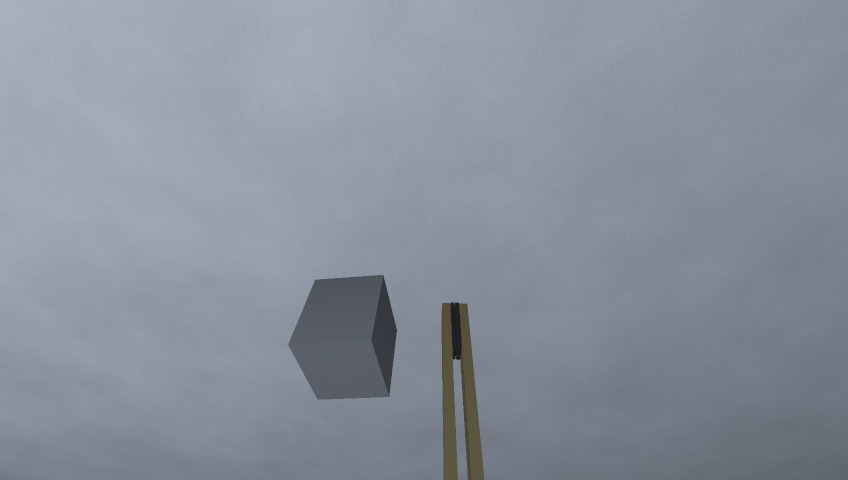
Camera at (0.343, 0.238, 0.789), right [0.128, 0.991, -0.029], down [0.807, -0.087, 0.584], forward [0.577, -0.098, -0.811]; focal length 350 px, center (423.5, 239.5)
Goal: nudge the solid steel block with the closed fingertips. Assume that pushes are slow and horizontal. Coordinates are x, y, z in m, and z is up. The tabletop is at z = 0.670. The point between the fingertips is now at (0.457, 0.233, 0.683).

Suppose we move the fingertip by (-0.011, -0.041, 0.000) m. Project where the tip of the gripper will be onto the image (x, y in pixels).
(355, 298)

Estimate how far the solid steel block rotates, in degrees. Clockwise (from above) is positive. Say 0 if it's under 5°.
-30
